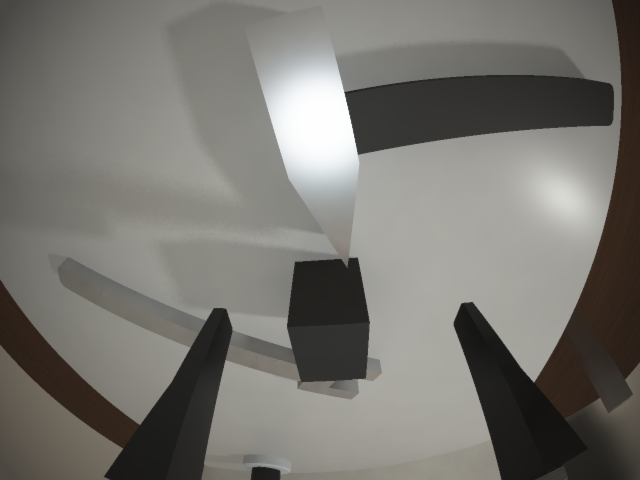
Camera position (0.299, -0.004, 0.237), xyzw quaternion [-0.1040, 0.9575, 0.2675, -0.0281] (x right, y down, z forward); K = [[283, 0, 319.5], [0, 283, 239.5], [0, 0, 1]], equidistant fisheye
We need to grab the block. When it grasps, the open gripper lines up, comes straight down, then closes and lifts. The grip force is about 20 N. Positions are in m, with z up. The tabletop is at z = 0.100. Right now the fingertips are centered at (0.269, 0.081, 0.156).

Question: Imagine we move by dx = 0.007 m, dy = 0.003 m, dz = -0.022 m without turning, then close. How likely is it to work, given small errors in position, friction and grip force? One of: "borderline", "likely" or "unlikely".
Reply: borderline
